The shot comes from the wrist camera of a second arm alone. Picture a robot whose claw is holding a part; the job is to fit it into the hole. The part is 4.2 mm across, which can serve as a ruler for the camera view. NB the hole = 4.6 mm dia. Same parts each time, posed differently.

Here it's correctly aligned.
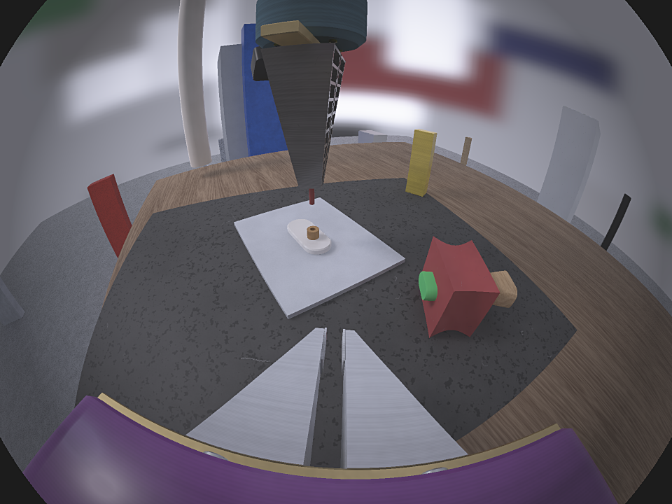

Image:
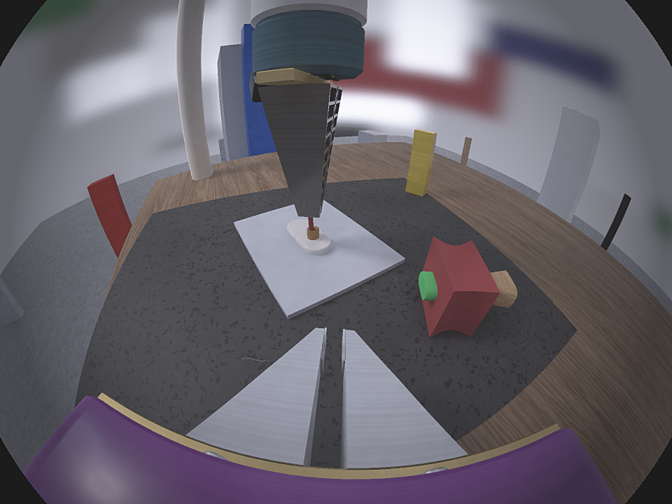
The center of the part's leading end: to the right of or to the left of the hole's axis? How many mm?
Left, 1.4 mm
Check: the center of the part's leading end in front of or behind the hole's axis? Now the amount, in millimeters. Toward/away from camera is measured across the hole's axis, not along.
In front, 1.5 mm
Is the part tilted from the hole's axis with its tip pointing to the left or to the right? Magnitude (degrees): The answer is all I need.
Right, 1°
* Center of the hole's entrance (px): [312, 229]
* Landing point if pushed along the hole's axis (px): [311, 230]

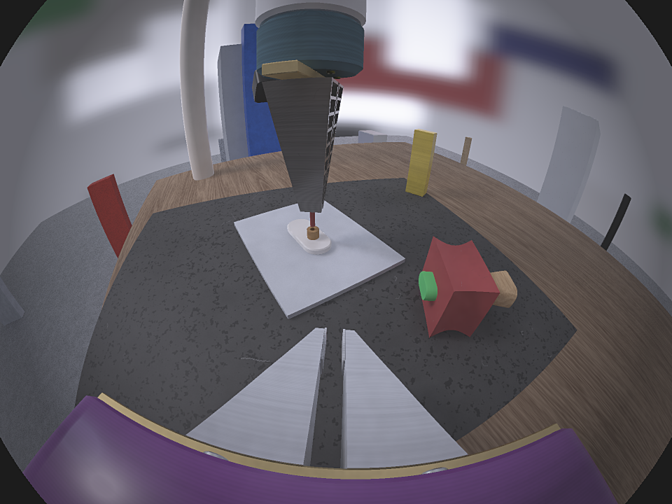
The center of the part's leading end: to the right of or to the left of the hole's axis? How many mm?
0.0 mm
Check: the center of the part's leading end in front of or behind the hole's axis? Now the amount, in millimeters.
0.0 mm
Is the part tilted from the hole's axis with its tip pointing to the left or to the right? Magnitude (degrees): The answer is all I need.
0°
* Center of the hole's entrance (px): [312, 229]
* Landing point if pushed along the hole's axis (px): [312, 228]

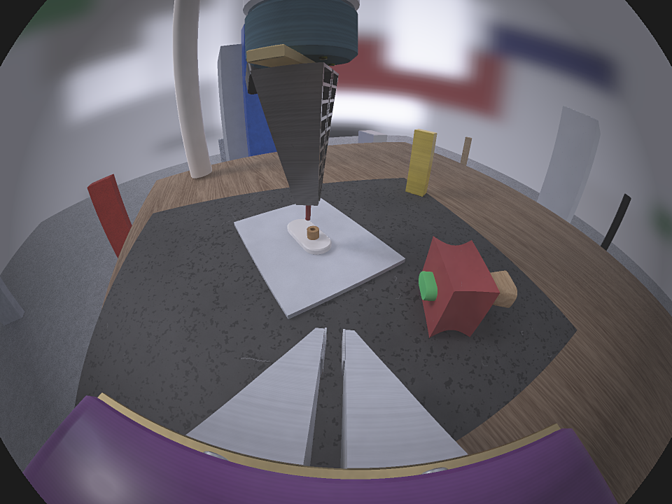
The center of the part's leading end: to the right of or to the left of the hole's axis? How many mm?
Left, 3.8 mm
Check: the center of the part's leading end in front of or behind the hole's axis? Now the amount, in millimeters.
In front, 3.6 mm
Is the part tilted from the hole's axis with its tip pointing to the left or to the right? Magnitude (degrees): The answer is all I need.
Left, 4°
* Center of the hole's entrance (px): [312, 229]
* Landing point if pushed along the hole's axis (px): [308, 231]

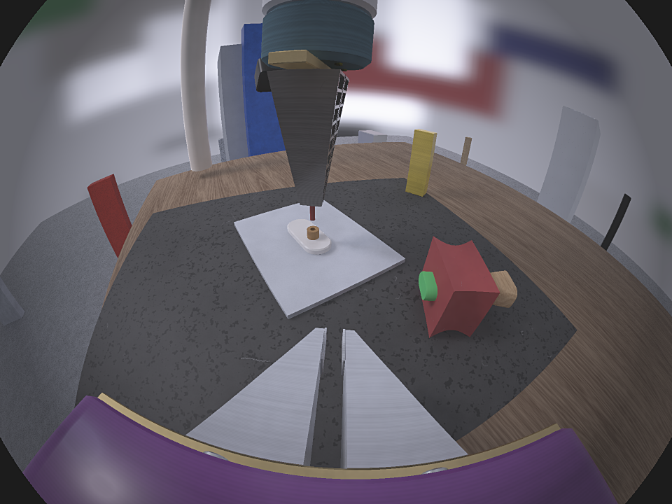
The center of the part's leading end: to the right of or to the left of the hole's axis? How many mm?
Right, 0.1 mm
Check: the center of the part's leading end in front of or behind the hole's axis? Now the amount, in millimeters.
In front, 0.2 mm
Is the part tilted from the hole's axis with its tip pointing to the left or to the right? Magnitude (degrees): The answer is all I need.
0°
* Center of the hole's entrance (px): [312, 229]
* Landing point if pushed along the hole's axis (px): [312, 229]

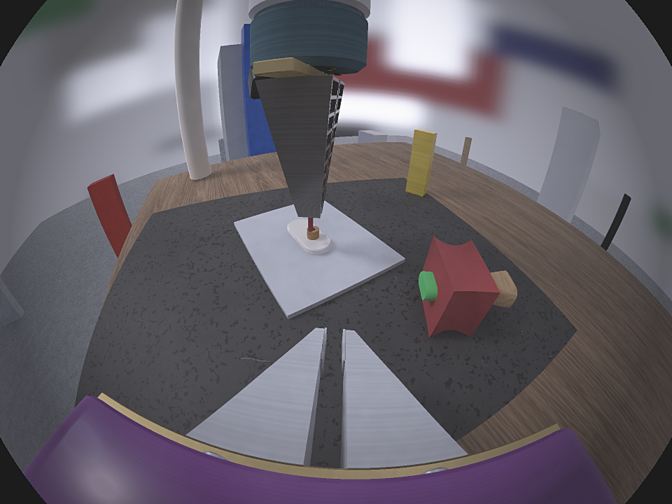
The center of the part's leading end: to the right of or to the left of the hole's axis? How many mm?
Left, 2.0 mm
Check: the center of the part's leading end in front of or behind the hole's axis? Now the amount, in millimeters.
In front, 8.9 mm
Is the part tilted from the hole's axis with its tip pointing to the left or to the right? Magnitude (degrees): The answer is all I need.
Left, 3°
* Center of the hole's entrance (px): [312, 229]
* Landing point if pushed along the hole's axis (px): [310, 234]

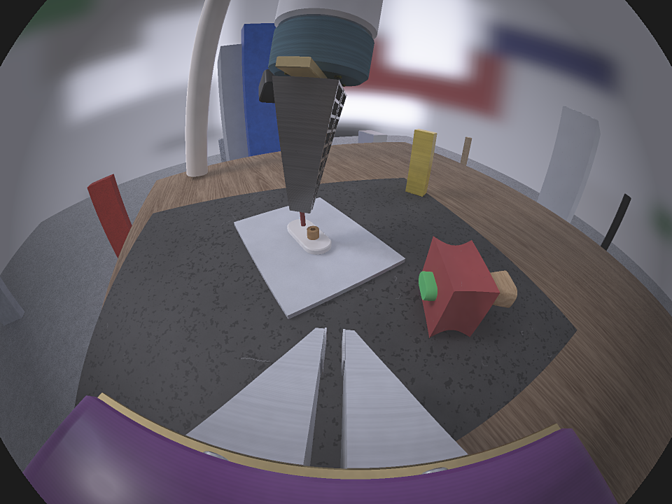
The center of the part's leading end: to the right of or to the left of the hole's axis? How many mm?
Left, 7.8 mm
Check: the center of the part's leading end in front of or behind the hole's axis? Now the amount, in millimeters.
Behind, 2.9 mm
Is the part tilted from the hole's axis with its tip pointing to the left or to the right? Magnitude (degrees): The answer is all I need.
Right, 2°
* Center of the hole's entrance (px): [312, 229]
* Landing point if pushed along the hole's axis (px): [303, 227]

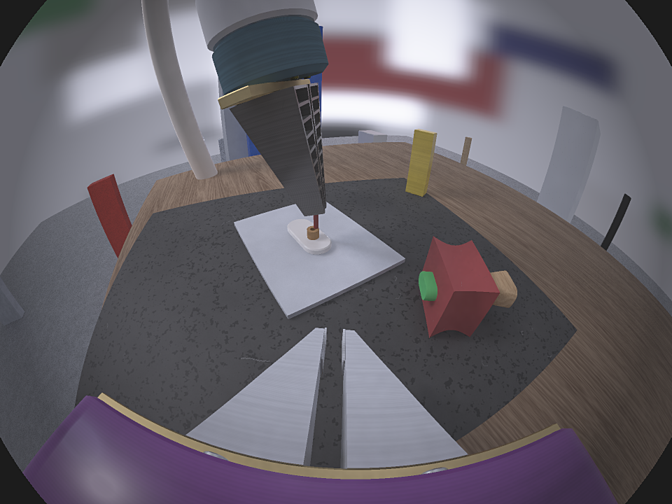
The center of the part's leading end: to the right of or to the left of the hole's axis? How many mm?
Right, 2.8 mm
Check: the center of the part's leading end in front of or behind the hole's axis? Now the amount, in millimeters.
Behind, 1.4 mm
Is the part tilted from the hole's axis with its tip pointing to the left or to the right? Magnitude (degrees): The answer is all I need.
0°
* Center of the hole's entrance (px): [312, 229]
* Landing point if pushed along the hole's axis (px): [316, 228]
